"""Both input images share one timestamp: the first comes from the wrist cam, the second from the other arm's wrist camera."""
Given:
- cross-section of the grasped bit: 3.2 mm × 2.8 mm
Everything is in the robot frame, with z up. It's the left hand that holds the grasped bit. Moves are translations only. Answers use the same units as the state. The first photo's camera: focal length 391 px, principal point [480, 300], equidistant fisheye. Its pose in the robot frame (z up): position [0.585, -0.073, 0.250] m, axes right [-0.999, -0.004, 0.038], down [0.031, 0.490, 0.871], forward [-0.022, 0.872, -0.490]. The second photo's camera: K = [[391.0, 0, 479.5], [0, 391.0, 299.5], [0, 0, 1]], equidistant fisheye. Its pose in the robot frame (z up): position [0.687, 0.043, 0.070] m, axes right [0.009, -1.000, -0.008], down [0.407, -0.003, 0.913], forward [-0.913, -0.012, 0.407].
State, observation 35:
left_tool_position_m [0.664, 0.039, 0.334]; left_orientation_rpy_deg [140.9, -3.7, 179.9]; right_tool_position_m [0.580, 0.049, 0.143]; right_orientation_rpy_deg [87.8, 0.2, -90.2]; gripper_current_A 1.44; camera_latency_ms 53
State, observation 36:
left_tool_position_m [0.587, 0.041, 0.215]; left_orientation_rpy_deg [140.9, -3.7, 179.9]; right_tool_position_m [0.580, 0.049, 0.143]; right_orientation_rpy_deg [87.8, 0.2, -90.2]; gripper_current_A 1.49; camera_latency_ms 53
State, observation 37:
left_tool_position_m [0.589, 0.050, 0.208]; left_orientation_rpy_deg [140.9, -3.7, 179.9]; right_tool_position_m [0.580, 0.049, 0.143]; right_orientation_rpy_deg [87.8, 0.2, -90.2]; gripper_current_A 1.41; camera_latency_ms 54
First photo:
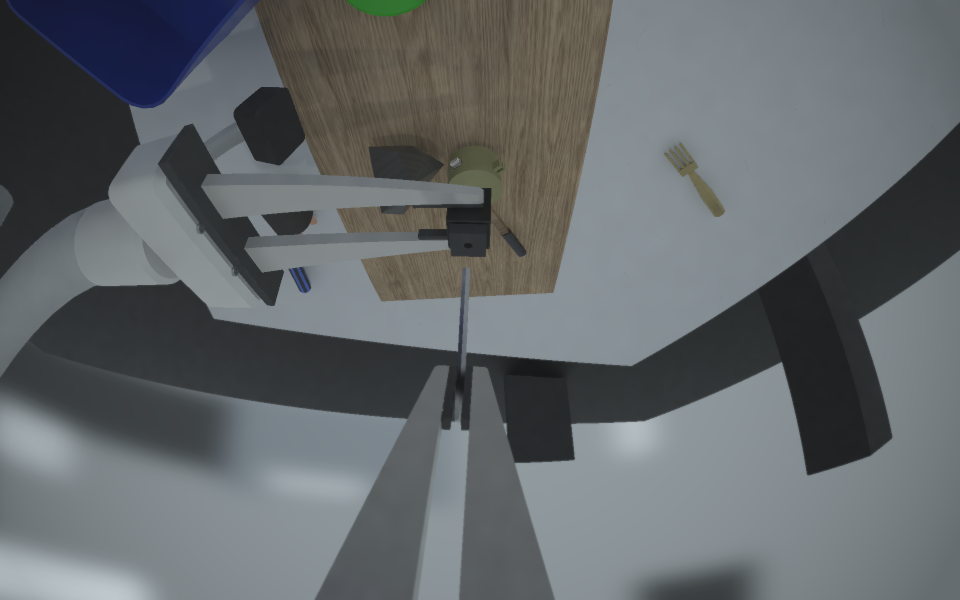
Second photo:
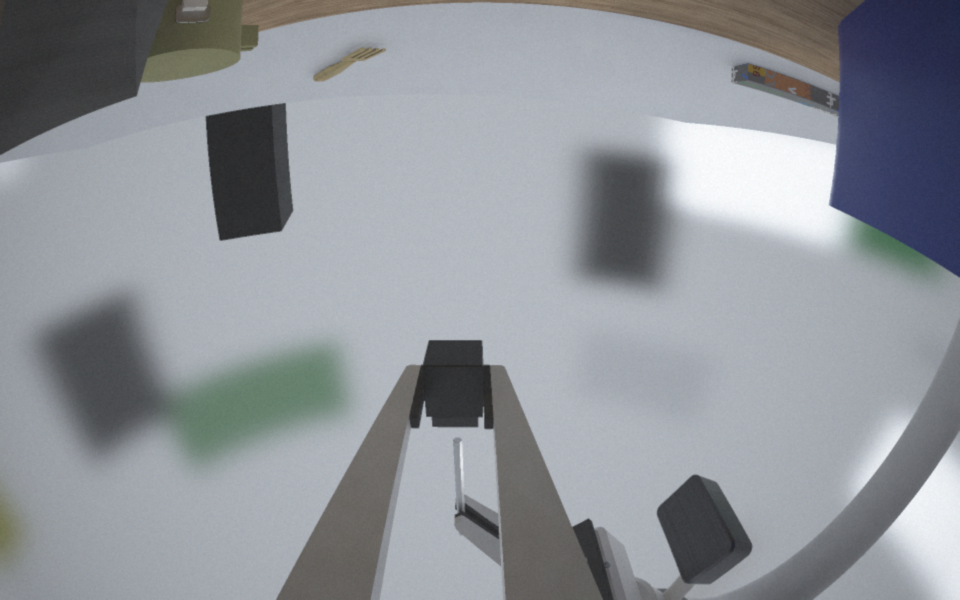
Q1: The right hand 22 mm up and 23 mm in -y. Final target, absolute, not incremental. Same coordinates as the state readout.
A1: [0.580, 0.026, 0.165]

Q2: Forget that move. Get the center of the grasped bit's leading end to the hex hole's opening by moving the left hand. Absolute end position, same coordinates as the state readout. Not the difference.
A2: [0.588, 0.050, 0.197]
